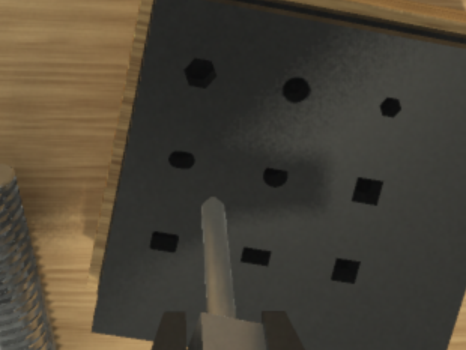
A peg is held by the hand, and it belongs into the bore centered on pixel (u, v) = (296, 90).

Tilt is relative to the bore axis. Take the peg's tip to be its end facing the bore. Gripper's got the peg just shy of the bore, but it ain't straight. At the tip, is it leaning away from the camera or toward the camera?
Toward
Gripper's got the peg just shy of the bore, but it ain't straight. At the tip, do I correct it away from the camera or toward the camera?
Away
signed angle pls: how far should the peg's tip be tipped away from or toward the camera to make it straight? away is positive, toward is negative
+10°
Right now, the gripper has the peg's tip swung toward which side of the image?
Right
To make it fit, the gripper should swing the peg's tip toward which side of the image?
Left
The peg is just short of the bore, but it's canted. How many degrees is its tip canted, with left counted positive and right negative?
-5°
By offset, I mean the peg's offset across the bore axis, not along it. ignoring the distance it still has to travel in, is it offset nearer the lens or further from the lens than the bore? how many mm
further from the lens, 12.3 mm
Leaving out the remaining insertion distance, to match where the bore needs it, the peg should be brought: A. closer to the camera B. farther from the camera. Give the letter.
A
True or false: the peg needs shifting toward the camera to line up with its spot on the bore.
True
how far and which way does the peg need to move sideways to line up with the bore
25.8 mm right
